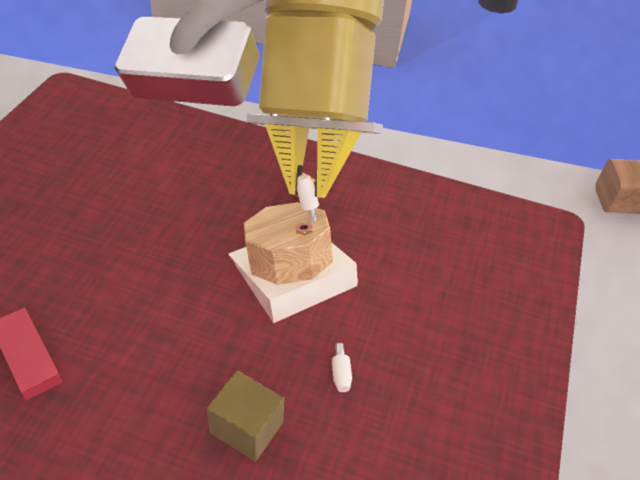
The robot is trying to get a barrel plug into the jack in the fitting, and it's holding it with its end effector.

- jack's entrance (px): (304,227)
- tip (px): (313,220)
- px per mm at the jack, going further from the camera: 0.8
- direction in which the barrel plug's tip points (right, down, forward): [0.20, 0.86, 0.48]
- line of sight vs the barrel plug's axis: 63°
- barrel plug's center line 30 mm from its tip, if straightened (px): (308,180)
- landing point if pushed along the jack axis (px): (314,226)

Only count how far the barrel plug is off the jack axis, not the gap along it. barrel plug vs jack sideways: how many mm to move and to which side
6.6 mm, left

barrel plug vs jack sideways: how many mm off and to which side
6.6 mm, right

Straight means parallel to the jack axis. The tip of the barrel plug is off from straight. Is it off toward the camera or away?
toward

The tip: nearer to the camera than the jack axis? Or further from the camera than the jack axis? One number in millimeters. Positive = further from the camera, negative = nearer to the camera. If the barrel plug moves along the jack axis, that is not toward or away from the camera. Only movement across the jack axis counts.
-0.9

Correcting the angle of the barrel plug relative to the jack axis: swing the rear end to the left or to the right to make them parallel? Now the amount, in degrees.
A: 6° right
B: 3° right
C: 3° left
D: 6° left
A

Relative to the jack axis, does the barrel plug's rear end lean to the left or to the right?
left
